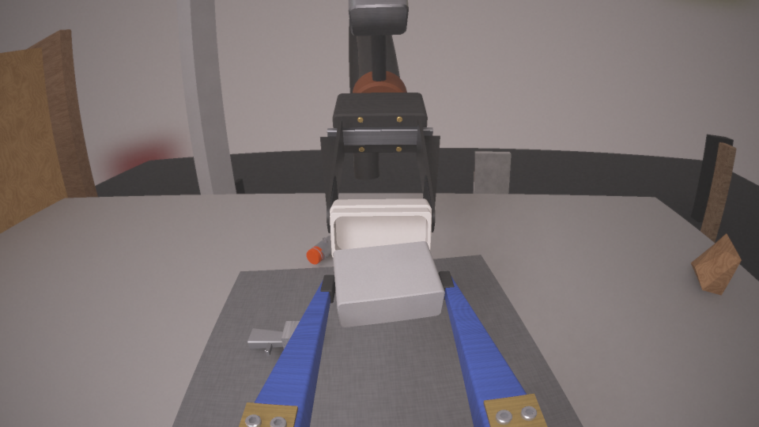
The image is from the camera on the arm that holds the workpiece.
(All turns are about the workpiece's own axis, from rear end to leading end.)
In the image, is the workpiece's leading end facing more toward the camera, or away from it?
away
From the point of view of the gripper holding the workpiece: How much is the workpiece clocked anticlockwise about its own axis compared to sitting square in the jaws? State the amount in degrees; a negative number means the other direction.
-1.6
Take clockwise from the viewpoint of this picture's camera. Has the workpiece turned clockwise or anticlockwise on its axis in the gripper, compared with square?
clockwise
